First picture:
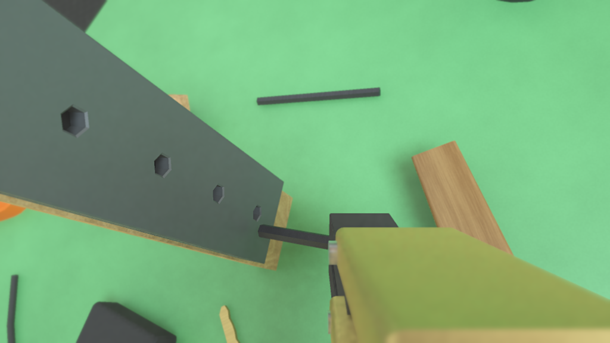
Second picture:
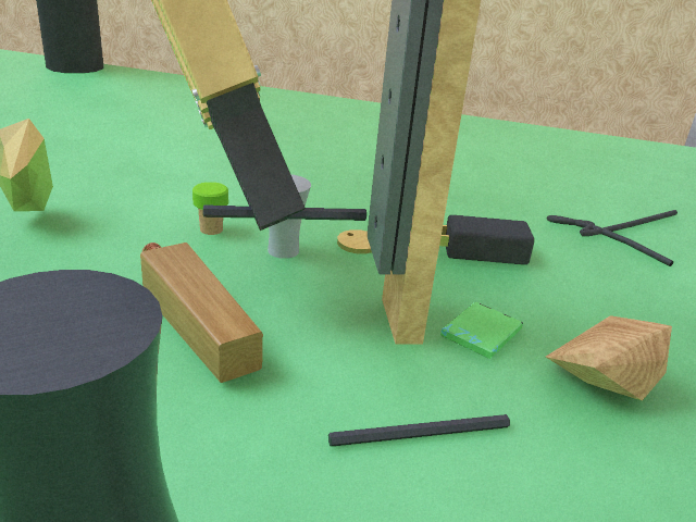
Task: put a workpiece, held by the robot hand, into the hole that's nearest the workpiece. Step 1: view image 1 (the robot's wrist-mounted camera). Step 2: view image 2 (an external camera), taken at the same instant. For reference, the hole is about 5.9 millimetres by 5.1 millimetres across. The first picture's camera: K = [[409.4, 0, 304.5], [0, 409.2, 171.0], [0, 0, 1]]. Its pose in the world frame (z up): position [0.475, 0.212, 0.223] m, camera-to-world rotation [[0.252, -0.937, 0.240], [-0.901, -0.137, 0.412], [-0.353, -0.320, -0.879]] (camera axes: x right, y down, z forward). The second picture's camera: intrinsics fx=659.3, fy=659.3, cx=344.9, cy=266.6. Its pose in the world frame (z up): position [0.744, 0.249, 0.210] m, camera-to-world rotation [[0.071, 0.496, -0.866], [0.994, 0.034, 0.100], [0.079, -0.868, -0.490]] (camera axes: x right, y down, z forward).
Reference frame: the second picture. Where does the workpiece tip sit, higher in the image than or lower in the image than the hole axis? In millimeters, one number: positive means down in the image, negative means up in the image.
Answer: -3
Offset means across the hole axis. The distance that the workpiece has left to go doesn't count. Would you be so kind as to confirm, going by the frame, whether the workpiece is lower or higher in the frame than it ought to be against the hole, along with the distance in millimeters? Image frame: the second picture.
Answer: Higher, 3 mm
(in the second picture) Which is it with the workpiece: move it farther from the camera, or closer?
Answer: Move it closer to the camera, 5 mm.
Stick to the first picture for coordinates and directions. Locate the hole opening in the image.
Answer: (257, 213)
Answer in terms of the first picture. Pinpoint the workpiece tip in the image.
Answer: (260, 230)
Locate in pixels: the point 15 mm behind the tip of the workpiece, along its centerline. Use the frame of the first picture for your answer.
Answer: (297, 237)
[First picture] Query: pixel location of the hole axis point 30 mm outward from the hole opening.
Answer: (332, 225)
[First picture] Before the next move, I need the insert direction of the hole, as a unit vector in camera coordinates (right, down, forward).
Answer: [-0.91, -0.10, 0.40]
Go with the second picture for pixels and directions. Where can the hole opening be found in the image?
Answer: (375, 221)
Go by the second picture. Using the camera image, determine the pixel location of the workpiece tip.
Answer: (366, 214)
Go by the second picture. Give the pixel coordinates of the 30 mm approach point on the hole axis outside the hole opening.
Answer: (305, 220)
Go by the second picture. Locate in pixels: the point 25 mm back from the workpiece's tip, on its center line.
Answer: (308, 213)
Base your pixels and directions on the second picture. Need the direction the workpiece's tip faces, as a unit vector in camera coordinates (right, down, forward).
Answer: [0.99, 0.01, 0.14]
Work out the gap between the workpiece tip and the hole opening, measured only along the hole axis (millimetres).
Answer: 3
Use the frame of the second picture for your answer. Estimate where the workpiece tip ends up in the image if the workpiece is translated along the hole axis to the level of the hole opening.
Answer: (373, 215)
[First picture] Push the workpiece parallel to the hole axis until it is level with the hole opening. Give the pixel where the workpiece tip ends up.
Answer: (253, 229)
